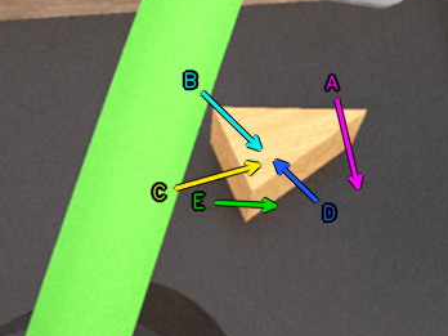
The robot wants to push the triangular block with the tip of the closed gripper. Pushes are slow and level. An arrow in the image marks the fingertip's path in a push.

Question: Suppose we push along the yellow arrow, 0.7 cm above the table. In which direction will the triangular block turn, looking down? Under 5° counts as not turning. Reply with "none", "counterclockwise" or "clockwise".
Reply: none
